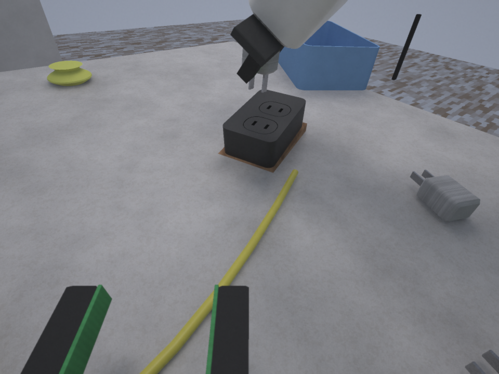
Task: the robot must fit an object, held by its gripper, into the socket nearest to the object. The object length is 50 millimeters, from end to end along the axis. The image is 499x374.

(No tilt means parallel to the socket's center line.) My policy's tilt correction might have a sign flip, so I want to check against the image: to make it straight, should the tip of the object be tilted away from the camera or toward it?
The tip should be tilted away from the camera.
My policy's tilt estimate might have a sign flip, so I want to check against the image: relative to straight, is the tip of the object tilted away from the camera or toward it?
The tip is tilted toward the camera.
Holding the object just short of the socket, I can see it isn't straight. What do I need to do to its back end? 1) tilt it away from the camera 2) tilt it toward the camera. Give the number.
2
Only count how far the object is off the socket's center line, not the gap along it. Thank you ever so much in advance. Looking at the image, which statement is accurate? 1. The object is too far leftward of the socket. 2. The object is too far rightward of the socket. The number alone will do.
1
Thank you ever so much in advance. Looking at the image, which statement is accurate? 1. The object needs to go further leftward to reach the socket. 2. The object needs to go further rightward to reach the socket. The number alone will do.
2
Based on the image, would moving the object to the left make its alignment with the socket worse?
Yes
